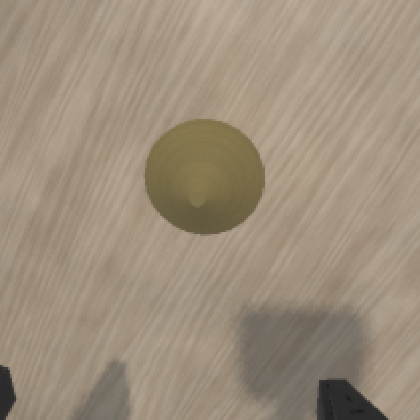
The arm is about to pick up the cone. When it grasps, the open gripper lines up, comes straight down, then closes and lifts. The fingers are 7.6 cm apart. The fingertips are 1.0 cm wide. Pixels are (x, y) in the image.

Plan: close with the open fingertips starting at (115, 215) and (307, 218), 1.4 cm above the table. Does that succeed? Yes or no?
No
